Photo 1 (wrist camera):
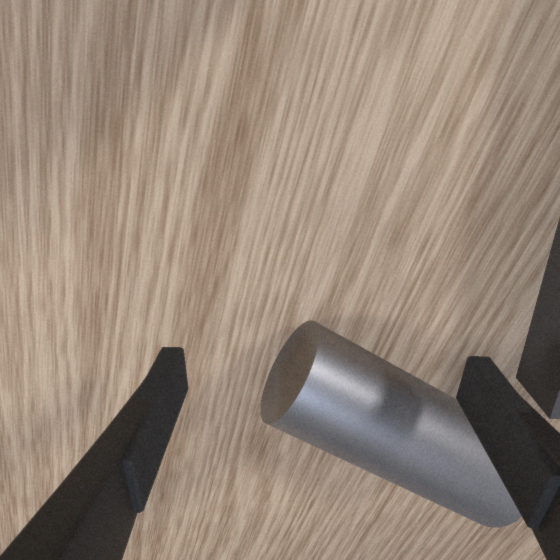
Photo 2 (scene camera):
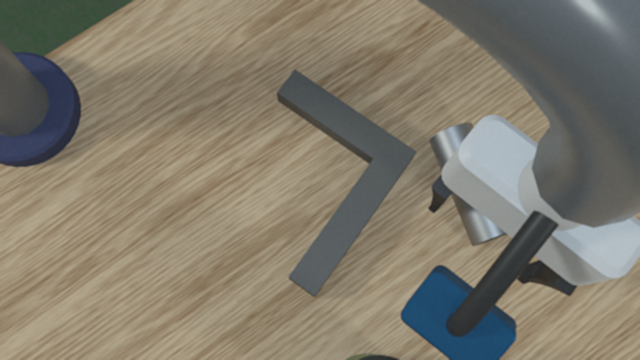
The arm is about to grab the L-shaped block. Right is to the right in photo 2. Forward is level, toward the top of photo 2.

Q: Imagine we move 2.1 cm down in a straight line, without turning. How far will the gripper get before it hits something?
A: All the way
